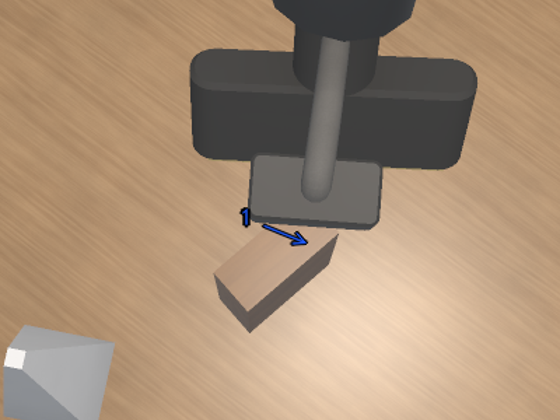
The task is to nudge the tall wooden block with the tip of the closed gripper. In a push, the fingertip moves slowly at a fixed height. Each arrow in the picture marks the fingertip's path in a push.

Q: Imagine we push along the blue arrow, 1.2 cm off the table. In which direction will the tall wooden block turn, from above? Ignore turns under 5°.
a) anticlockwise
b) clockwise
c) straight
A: b
